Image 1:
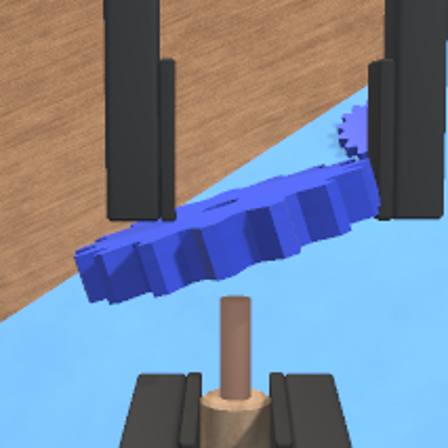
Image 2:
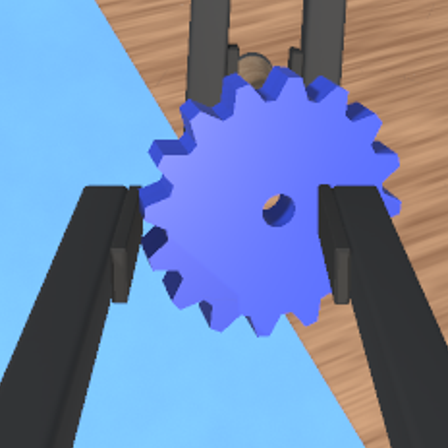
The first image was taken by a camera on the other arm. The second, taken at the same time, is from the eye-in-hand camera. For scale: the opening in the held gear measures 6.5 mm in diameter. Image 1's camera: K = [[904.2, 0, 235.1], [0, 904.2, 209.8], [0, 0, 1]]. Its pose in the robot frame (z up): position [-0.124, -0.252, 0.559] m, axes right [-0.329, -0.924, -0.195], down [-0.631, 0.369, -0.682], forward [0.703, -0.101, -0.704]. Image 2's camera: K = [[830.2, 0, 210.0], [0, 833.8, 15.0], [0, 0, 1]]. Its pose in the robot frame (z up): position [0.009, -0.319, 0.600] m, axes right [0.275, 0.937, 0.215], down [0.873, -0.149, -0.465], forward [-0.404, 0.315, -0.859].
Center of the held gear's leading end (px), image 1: [234, 249]
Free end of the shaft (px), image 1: [235, 298]
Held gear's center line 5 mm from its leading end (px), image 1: [225, 220]
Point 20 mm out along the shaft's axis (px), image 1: [235, 176]
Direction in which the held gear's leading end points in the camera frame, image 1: [0.30, 0.95, 0.10]
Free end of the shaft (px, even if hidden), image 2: [262, 167]
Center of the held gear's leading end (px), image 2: [264, 193]
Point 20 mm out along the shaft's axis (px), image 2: [267, 209]
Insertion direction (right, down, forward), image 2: [0.02, -0.19, 0.98]
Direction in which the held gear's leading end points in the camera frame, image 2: [-0.28, -0.20, 0.94]
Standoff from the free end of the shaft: 7.8 mm
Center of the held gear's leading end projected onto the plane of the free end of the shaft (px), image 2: [262, 178]
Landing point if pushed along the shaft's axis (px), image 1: [234, 295]

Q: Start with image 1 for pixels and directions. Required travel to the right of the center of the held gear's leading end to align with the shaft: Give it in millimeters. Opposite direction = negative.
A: 0.1

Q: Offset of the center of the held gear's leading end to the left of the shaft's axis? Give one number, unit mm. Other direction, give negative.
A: 0.1

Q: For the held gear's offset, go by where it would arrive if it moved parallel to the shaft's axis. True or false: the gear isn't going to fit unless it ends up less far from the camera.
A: True

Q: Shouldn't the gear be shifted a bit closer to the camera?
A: Yes

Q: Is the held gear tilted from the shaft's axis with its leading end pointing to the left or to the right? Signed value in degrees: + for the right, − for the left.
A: 18

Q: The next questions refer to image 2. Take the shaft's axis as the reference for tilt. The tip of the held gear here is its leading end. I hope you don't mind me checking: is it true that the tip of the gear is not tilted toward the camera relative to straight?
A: No

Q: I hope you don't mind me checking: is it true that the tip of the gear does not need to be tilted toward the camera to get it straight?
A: Yes

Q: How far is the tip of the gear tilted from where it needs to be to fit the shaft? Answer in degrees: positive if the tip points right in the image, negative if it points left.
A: -17°
